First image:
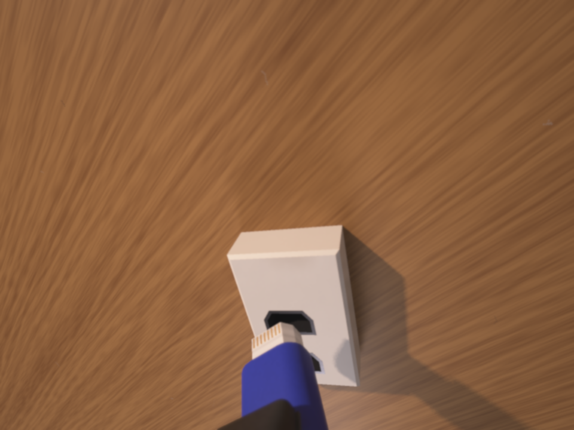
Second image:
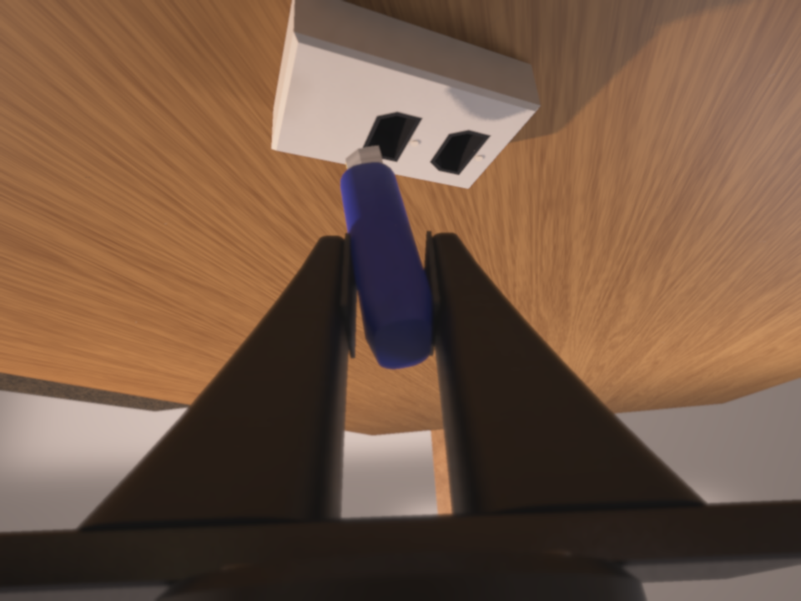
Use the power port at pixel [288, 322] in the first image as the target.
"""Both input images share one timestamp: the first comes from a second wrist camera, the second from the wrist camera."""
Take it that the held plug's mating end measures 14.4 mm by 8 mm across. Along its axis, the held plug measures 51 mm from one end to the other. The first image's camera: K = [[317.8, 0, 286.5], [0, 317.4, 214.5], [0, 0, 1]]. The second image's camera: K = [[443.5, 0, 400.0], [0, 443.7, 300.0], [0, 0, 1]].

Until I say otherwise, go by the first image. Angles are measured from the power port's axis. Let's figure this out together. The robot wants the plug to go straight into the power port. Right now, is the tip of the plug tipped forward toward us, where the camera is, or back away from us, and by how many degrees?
Back away from us, 8 degrees.

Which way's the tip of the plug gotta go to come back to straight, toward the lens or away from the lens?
Toward

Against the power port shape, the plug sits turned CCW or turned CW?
CCW

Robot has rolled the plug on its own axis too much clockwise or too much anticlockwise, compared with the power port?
anticlockwise

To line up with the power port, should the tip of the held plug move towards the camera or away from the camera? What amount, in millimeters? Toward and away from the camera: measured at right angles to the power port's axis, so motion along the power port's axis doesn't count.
6.5 mm away

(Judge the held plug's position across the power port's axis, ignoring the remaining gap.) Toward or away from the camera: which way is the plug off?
Toward the camera

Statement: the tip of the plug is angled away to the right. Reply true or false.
false

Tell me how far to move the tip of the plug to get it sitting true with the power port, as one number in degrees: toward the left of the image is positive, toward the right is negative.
-18°
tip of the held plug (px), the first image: [273, 338]
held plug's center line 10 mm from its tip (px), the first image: [276, 366]
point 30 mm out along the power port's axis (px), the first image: [265, 411]
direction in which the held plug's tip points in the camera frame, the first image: [-0.13, -0.41, 0.90]
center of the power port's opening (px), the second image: [389, 136]
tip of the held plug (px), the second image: [364, 173]
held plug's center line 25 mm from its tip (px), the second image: [379, 242]
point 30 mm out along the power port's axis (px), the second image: [396, 238]
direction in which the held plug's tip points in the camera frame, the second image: [-0.18, -0.75, 0.63]
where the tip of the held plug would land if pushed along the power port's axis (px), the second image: [362, 131]
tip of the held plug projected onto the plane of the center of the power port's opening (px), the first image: [283, 306]

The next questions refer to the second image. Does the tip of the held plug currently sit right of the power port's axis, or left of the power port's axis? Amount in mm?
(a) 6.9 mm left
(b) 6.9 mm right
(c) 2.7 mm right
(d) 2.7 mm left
a

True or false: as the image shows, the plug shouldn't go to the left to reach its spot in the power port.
True
